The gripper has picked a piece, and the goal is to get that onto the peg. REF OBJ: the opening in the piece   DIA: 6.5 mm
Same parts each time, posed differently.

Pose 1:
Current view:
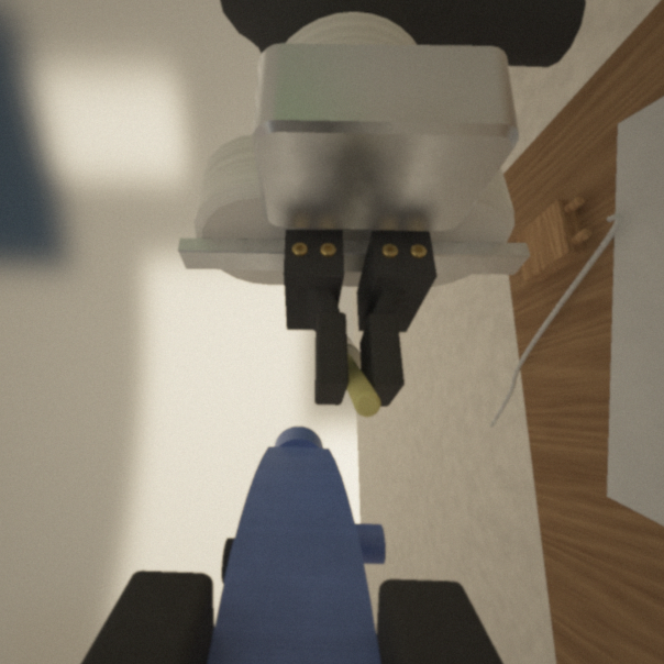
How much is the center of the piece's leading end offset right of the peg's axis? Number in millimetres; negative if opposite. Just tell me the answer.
-18.0
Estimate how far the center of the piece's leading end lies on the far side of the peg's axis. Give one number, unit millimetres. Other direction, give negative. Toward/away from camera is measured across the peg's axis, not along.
6.9
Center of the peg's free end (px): (367, 405)
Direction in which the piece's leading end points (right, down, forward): [0.02, -0.14, 0.99]

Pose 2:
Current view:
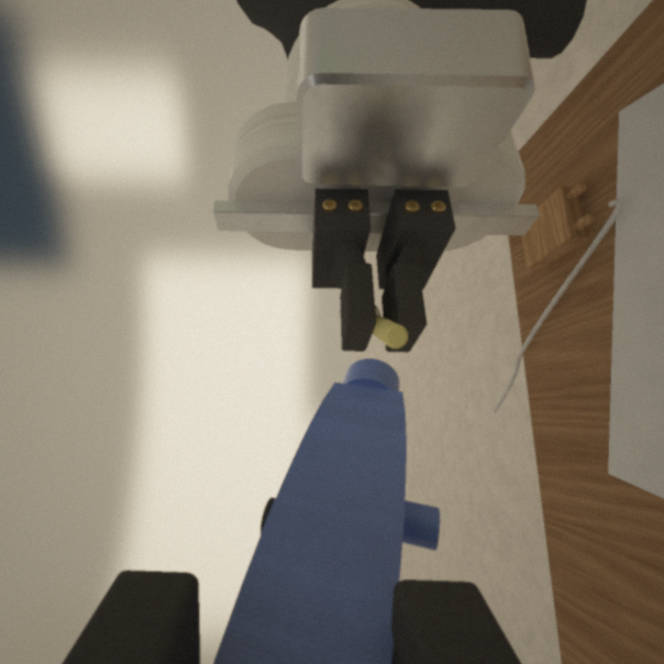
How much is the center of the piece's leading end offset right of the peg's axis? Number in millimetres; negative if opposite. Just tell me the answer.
-9.4
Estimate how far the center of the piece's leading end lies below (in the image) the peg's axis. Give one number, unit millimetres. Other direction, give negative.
7.0
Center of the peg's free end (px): (396, 337)
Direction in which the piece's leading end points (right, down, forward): [0.30, -0.46, 0.84]

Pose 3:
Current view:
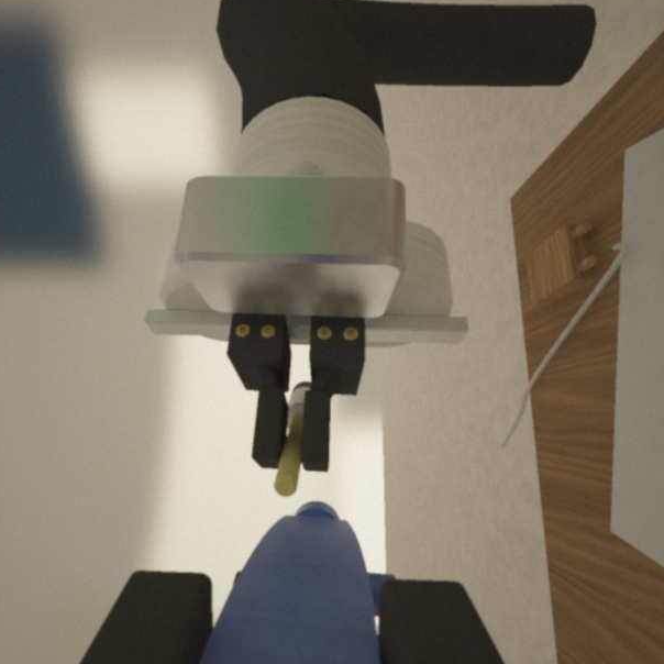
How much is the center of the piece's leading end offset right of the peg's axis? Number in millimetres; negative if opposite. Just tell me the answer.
9.0
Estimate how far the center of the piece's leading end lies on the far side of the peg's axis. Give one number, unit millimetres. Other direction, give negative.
2.7
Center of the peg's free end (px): (285, 487)
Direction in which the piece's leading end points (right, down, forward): [0.10, 0.20, 0.97]

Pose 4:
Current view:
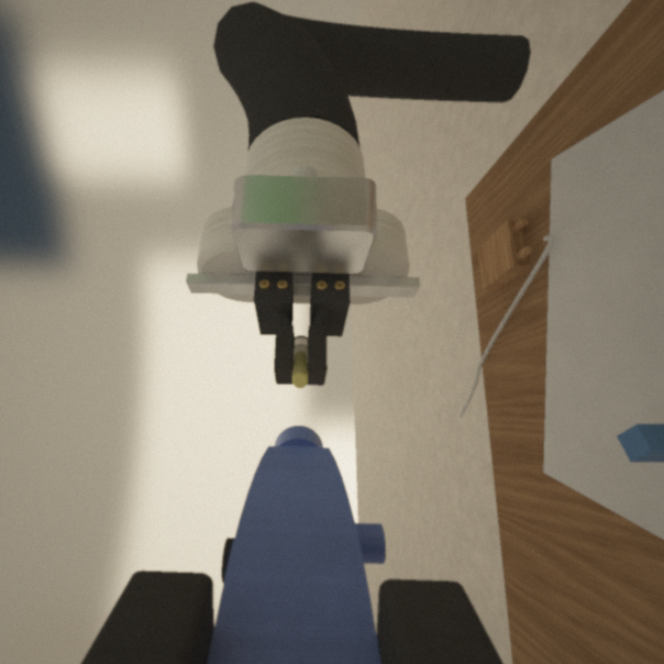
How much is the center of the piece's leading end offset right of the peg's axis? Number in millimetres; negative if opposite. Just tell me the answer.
0.0
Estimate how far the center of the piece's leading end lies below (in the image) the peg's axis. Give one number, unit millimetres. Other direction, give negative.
0.0
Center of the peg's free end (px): (300, 381)
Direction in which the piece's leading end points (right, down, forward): [0.02, -0.14, 0.99]

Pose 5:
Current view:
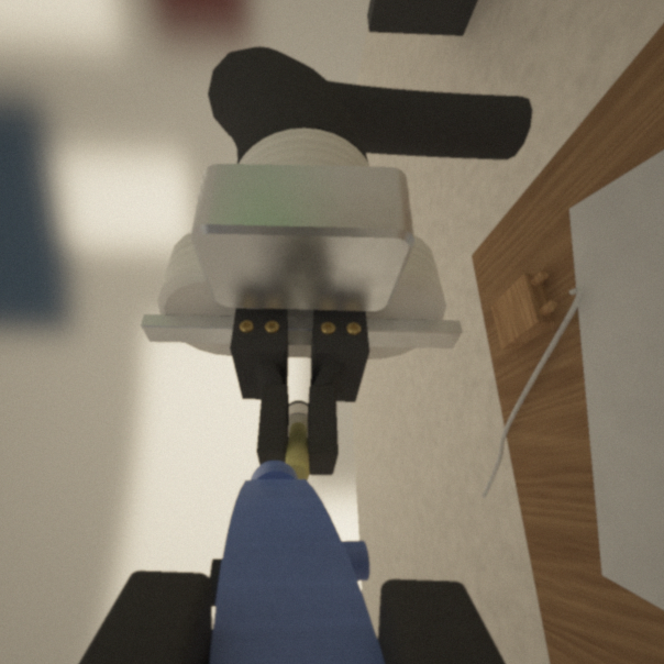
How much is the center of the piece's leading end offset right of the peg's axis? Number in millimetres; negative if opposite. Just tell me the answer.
-5.1
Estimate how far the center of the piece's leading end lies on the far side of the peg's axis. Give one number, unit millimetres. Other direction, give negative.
1.9
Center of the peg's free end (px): (296, 474)
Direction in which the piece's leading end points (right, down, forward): [-0.08, 0.02, 1.00]

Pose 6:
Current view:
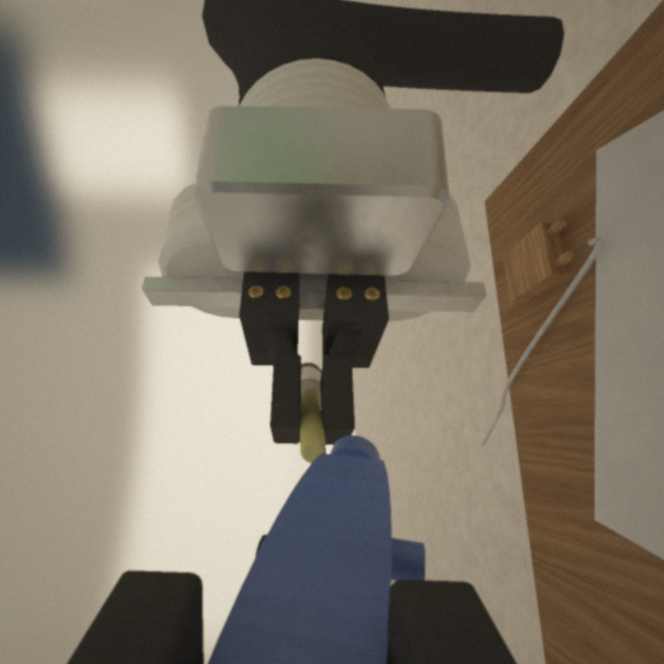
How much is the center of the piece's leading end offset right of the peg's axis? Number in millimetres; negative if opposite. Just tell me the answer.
9.3
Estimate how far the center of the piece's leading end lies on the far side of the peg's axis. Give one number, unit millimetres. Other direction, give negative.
2.9
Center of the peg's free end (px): (313, 452)
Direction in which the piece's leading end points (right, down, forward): [0.25, -0.10, 0.96]

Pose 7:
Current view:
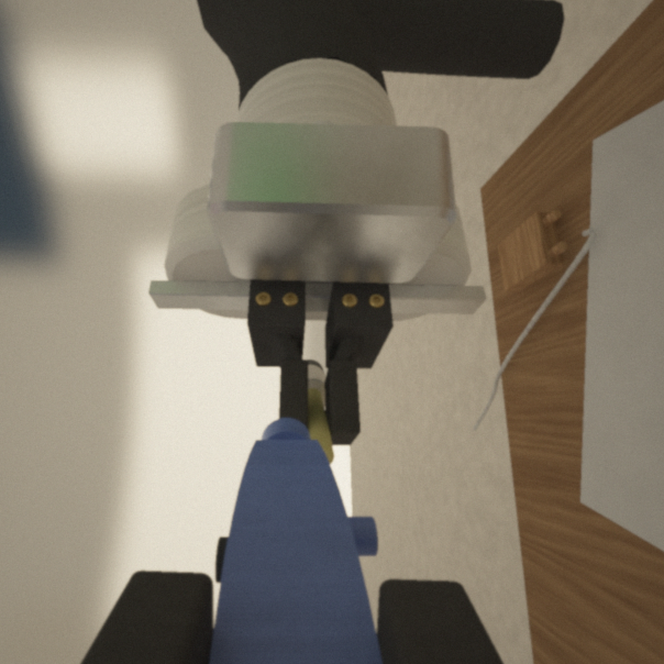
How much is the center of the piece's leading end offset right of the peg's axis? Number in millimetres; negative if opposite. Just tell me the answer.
-8.5
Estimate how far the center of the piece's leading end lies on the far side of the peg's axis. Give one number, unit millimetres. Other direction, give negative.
-6.6
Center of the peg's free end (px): (322, 457)
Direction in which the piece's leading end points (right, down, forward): [-0.03, -0.18, 0.98]

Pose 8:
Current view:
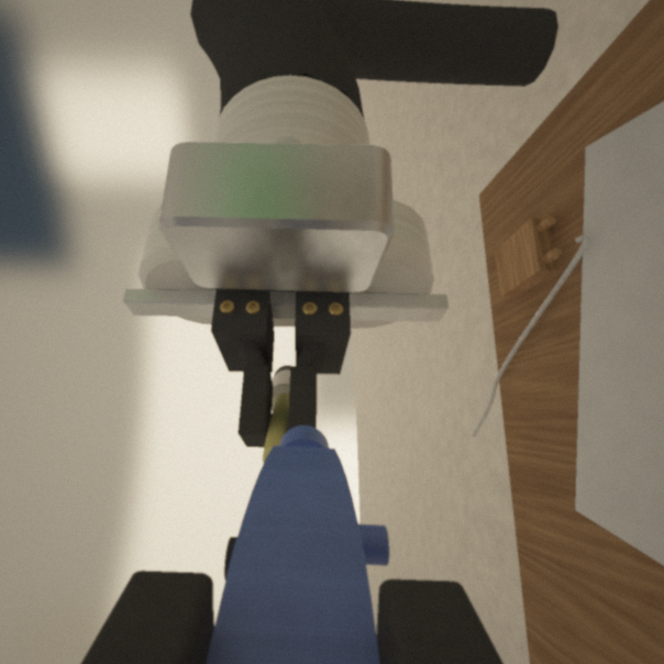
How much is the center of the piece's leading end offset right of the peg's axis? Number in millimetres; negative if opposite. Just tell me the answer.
7.3
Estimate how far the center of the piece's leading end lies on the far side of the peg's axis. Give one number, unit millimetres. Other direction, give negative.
-7.2
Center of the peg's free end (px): (273, 459)
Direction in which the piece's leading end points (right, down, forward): [0.05, -0.14, 0.99]
